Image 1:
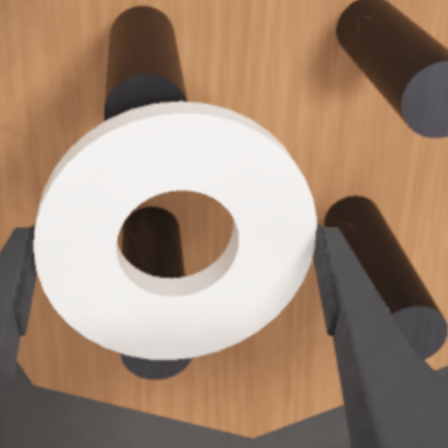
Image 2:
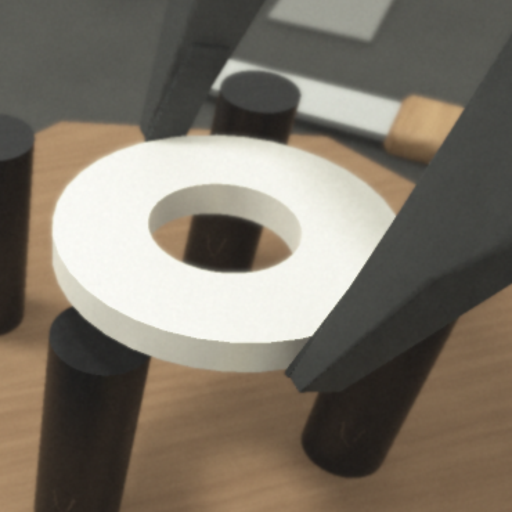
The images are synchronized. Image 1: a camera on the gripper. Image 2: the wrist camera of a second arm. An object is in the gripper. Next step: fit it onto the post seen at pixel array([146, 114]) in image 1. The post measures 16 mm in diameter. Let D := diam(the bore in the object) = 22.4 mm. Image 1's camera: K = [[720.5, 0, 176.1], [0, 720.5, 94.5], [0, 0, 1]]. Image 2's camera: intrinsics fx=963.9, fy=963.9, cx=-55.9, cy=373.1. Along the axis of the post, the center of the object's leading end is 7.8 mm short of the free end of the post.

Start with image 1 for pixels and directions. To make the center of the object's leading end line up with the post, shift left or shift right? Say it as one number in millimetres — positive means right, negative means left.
-3.5
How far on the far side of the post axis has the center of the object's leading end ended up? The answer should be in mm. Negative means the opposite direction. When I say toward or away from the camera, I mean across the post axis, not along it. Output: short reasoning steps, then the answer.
Image 1: leading end at [174, 228], post at [146, 114]
Image 2: leading end at [218, 256], post at [101, 337]
Let g be the gap along the axis, d the offset away from image 1's camera, and s the offset to the right in image 1
s ≈ 3.5 mm
In image 1 it looks 21.5 mm out along the axis: 0.41 g + 0.91 d - 0.03 s = 21.5
In image 2 it looks 14.7 mm out along the axis: 0.71 g + 0.35 d + 0.61 s = 14.7
Solving: g = 7.7 mm, d = 20.3 mm
=> 20.3
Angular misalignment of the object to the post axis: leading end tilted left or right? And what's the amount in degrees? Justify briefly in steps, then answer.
Leading end at [174, 228]
10 mm back along its center line: [181, 258]
If it were straight, that would be at [178, 259]
The difference has a component of 3.2 px right
At about 5.74 px/mm, that's 3.2 / 5.74 = 0.6 mm
Its tail end leans asin(0.6 / 10) = 3° that way, so its leading end points left
=> Left, 3 deg
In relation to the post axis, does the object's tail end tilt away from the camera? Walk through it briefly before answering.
If it were straight, the object would be seen about 33° from end-on
It's seen about 32° from end-on
Its tail end leans 33 - 32 = 1° toward the camera, so its leading end points away from the camera
=> No
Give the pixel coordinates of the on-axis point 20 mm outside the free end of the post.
[149, 165]
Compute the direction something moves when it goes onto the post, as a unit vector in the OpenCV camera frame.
[-0.06, -0.38, 0.92]
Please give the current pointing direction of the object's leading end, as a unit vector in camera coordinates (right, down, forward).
[-0.11, -0.35, 0.93]
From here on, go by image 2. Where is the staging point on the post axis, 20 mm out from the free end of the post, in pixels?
[116, 235]
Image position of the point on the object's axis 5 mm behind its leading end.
[223, 230]
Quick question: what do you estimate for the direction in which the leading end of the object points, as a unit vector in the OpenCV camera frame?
[0.06, 0.71, 0.71]
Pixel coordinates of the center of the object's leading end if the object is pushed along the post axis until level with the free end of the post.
[209, 293]
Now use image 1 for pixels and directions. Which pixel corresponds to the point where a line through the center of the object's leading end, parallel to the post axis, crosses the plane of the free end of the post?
[172, 206]
